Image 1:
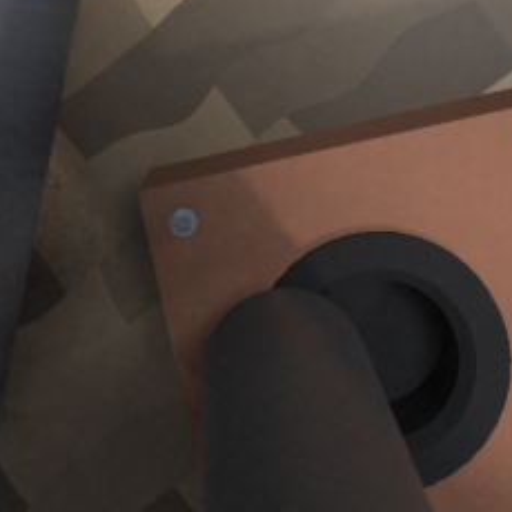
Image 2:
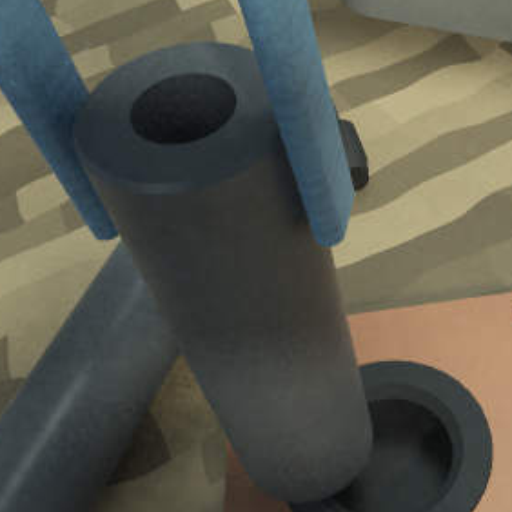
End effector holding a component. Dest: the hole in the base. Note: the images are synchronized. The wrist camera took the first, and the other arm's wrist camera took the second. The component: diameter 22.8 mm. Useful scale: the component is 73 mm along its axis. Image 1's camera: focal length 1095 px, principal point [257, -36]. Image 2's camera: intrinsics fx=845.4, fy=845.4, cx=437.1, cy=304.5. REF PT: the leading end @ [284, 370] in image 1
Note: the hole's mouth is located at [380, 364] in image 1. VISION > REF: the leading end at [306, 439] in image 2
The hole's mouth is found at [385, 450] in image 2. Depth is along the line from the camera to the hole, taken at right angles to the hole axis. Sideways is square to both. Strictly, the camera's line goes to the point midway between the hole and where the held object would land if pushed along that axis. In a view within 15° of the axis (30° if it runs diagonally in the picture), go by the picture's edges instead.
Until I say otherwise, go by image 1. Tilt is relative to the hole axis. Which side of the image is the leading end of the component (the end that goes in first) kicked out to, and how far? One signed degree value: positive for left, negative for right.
3°
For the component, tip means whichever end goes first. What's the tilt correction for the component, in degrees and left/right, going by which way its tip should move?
3° right
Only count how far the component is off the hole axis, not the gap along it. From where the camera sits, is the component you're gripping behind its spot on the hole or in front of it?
In front
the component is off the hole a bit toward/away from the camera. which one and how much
toward, 3 mm
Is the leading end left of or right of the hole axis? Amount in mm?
13 mm left
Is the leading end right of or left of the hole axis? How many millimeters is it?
13 mm left
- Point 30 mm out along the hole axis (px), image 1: [410, 462]
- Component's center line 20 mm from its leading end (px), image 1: [297, 432]
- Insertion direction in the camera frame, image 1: [0.00, 0.00, 1.00]
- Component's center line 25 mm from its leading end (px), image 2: [277, 361]
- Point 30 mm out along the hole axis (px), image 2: [354, 355]
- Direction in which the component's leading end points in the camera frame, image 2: [0.05, 0.59, 0.81]
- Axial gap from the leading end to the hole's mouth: 2 mm
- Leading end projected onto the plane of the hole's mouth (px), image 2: [309, 445]
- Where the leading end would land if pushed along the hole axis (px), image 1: [284, 364]
